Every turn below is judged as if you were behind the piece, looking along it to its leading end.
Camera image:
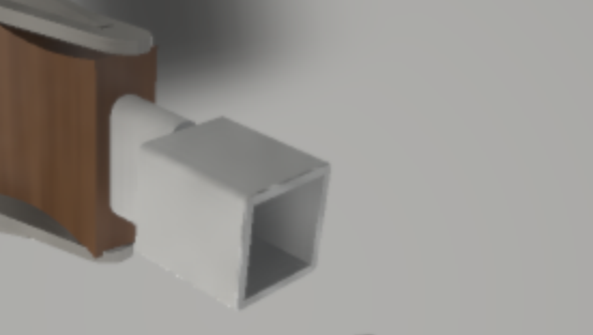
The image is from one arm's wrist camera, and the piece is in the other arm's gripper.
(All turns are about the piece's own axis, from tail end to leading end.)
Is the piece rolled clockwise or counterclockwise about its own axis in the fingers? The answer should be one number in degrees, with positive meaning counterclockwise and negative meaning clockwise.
-5
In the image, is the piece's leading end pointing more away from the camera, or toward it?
Toward
